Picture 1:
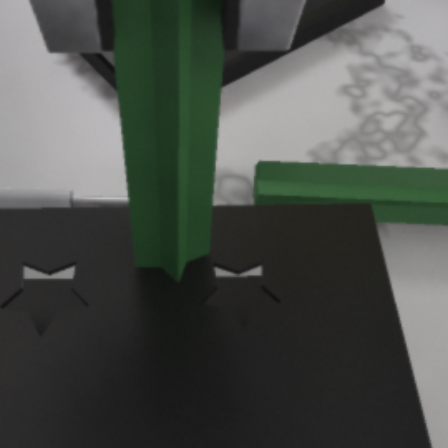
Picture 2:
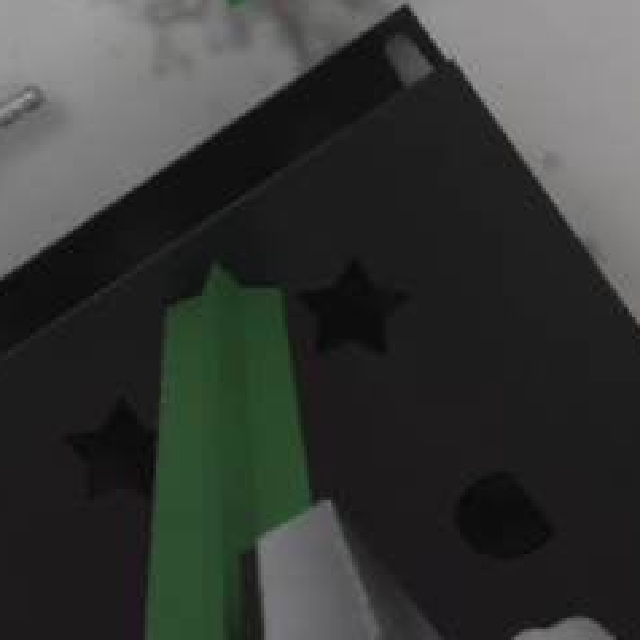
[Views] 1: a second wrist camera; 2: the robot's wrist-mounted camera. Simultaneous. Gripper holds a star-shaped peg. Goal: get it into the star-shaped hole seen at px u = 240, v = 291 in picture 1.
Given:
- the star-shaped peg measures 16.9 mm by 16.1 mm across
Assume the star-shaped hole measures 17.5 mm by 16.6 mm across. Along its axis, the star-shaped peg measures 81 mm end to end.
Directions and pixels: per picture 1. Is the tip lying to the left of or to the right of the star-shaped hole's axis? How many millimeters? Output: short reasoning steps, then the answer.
Tip at (169, 251), star-shaped hole at (240, 291)
Gap along the axis ≈ 0.1 mm
Pushed straight in, it lands at (169, 251)
Its miss has a component of 72.7 px to the left
Scale that way ≈ 4.52 px/mm
Offset = 72.7 / 4.52 = 16.1 mm
=> 16.1 mm left

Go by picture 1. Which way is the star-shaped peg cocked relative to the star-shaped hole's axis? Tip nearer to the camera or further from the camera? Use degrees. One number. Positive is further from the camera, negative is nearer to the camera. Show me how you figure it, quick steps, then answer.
If it were straight, the star-shaped peg would be seen about 34° from end-on
It's seen about 34° from end-on
Its rear end leans 34 - 34 = 0°
=> 0

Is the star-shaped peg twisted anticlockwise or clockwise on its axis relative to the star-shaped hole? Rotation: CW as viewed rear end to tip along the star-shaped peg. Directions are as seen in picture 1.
Anticlockwise

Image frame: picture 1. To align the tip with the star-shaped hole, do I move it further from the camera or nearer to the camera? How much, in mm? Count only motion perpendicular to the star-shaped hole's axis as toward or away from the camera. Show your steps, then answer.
Picture 1: tip at (169, 251), star-shaped hole at (240, 291)
Picture 2: tip at (226, 313), star-shaped hole at (352, 311)
Let g be the gap along the axis, d the offset away from picture 1's camera, and s the offset to the right in picture 1
s ≈ -16.1 mm
In picture 1 it looks 6.2 mm out along the axis: 0.51 g + 0.85 d + 0.1 s = 6.2
In picture 2 it looks -3.9 mm out along the axis: 0.52 g - 0.83 d - 0.22 s = -3.9
Solving: g = 0.2 mm, d = 9.1 mm
=> 9.1 mm nearer
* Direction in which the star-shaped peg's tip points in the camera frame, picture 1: [0.01, 0.58, 0.81]
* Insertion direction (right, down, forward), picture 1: [0.01, 0.58, 0.81]
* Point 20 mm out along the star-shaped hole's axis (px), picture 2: (374, 395)
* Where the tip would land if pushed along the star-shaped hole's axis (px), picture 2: (226, 312)

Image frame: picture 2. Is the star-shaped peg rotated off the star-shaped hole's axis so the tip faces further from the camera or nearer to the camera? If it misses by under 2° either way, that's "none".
none
